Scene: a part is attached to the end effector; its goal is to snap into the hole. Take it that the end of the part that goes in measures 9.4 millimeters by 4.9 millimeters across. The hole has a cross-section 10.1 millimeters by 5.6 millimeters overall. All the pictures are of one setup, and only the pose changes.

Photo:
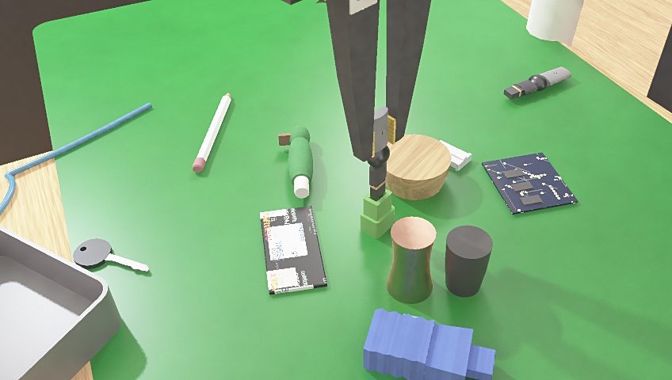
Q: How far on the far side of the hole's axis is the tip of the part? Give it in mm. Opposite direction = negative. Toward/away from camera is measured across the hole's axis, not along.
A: 0.0
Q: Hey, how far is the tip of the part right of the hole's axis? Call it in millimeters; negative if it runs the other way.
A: 0.0
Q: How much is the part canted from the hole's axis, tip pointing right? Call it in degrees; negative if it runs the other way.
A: 0
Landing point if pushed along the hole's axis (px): (377, 195)

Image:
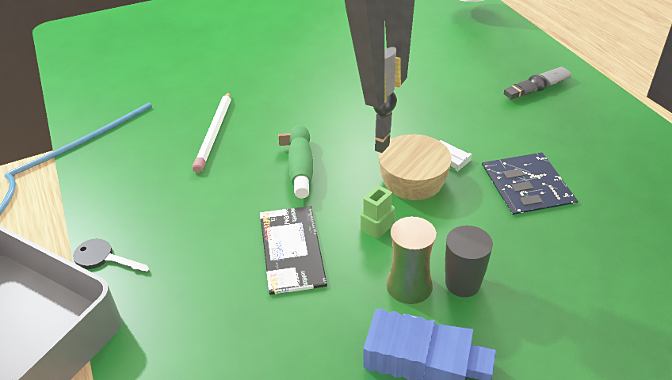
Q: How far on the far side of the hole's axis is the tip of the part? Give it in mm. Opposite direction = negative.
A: -1.4
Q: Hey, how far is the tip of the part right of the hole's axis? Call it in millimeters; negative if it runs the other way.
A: 2.0
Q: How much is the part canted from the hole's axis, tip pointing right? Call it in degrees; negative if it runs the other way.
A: -2
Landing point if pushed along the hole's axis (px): (380, 196)

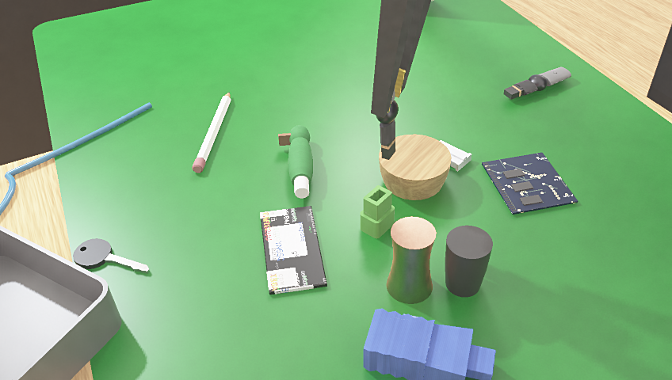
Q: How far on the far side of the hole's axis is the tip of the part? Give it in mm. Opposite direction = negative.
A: 5.3
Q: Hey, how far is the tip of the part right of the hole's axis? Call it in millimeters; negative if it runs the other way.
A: 6.1
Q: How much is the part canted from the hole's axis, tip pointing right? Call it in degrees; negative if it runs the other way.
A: 3
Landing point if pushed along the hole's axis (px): (387, 189)
